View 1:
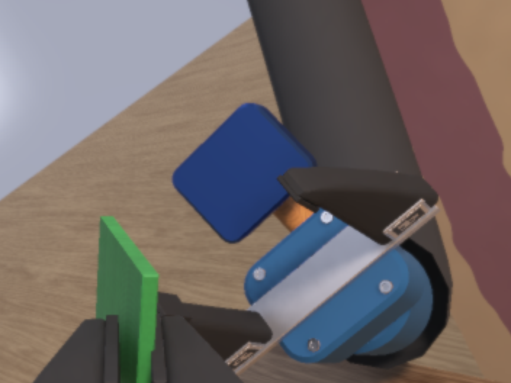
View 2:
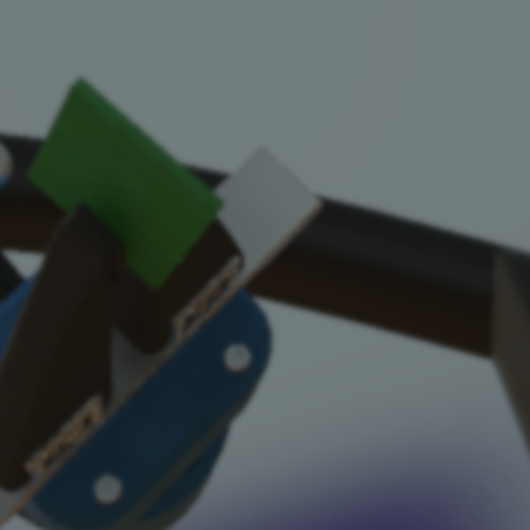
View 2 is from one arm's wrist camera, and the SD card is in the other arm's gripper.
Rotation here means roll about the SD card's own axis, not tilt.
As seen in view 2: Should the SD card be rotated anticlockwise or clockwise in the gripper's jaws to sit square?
clockwise

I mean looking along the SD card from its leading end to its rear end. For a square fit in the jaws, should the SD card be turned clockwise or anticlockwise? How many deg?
5° clockwise

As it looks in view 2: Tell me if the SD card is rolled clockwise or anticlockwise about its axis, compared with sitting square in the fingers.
anticlockwise

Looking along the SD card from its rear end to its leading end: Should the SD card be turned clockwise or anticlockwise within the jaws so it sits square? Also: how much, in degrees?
5° anticlockwise
